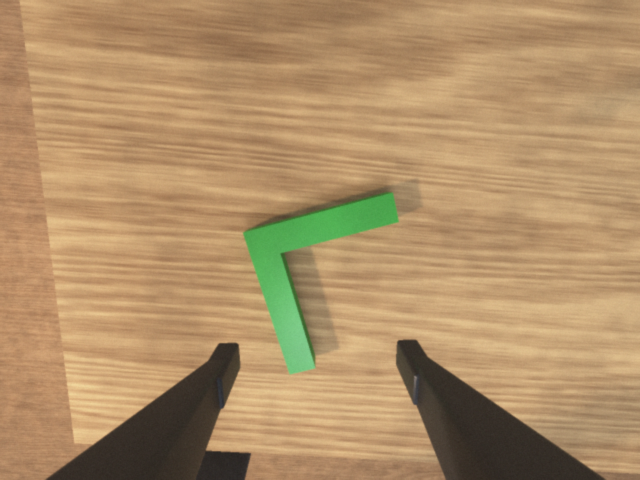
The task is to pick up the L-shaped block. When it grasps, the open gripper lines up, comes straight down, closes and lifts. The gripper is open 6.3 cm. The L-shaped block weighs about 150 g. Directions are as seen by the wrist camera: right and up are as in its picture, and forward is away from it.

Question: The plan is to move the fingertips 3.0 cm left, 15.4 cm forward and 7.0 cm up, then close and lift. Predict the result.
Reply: A finger hits the L-shaped block on the way in.

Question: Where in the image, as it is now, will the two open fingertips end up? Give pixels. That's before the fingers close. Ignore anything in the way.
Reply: (256, 216) and (321, 215)
